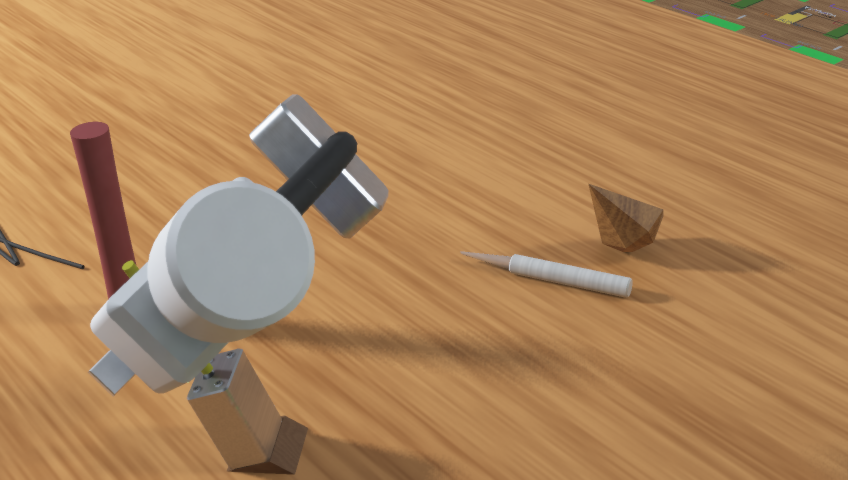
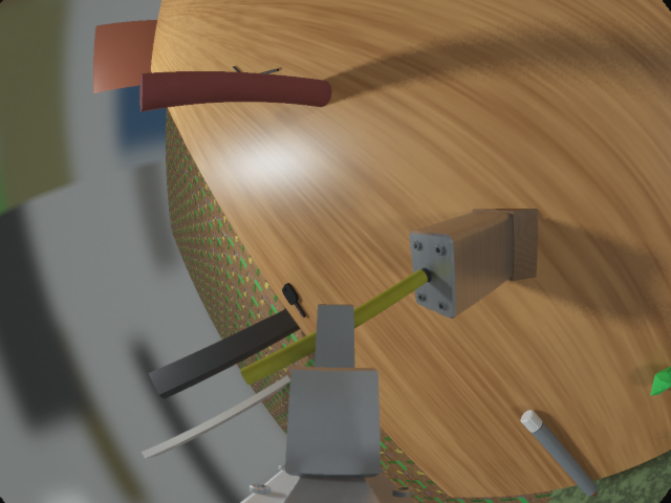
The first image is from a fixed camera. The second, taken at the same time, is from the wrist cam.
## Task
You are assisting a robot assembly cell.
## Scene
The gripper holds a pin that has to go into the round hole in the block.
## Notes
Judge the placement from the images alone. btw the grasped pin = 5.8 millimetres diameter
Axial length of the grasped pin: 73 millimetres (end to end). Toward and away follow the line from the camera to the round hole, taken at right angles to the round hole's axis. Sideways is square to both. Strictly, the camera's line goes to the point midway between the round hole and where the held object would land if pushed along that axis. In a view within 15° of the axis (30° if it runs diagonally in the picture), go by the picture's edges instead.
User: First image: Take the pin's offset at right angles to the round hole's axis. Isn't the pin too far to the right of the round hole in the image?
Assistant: Yes
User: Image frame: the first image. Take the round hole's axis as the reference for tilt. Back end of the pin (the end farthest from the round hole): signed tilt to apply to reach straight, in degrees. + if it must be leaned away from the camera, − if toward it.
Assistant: 8°
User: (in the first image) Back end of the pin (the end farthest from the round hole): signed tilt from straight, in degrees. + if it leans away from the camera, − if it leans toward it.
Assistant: -8°
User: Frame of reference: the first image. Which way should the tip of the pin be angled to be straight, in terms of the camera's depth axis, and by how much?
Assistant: Toward the camera, 8°
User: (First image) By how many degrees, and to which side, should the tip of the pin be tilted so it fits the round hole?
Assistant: 5° to the left
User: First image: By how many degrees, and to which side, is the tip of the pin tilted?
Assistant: 5° to the right
